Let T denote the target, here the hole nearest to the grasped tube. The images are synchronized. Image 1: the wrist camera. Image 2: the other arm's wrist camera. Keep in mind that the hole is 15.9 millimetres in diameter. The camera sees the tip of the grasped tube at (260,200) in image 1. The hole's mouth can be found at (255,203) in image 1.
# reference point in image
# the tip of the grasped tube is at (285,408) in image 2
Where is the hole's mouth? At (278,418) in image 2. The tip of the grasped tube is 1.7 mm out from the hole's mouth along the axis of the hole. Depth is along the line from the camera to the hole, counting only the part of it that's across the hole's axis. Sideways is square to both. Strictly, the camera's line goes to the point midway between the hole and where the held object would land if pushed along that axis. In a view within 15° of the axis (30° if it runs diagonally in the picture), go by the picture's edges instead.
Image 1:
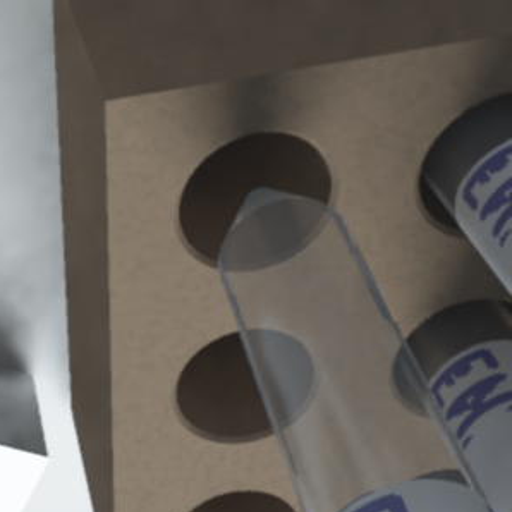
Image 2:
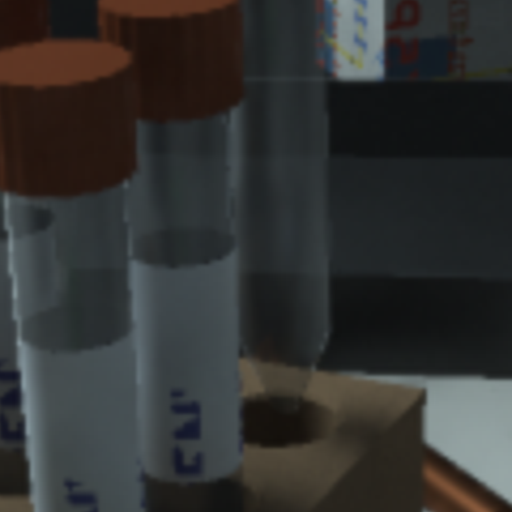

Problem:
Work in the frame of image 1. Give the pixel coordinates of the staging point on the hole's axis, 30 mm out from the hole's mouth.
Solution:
(330,350)
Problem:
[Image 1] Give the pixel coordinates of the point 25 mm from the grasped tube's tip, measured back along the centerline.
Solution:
(314,328)
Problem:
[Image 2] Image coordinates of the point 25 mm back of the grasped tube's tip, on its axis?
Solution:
(279,224)
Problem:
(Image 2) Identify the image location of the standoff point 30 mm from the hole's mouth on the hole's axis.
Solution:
(273,200)
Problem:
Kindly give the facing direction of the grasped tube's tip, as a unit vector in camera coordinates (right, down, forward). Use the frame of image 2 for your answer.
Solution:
[0.08, 0.85, 0.52]
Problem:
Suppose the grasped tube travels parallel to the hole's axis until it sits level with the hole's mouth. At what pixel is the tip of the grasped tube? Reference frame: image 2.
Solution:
(285,420)
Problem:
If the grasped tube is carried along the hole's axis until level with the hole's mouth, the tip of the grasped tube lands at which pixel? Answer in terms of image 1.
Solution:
(256,193)
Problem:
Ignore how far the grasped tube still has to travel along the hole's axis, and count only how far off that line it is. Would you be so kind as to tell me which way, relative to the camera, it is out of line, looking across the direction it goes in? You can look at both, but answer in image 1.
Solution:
Toward the camera
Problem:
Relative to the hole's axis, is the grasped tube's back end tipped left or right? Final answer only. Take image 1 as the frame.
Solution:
left
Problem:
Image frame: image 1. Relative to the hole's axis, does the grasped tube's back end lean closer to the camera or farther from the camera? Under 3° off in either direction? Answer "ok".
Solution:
ok
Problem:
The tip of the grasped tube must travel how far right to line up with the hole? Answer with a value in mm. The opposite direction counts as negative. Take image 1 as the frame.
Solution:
-1
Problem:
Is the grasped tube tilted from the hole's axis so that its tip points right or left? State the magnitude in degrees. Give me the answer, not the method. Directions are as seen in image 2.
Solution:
1° right
